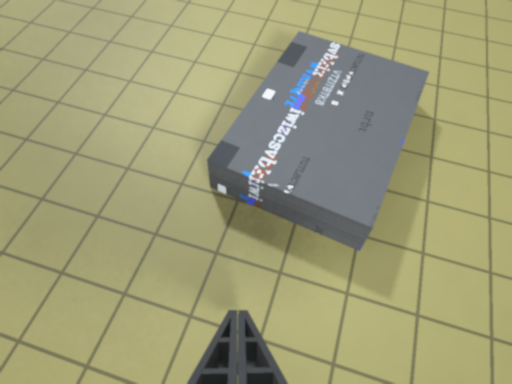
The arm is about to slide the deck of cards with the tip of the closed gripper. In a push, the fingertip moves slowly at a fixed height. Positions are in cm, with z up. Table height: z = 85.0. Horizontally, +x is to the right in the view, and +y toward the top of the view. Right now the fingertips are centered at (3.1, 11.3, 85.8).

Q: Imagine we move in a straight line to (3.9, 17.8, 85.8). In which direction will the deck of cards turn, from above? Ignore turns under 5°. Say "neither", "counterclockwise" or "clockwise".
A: clockwise

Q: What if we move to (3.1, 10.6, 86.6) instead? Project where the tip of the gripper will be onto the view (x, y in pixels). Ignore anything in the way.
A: (237, 335)
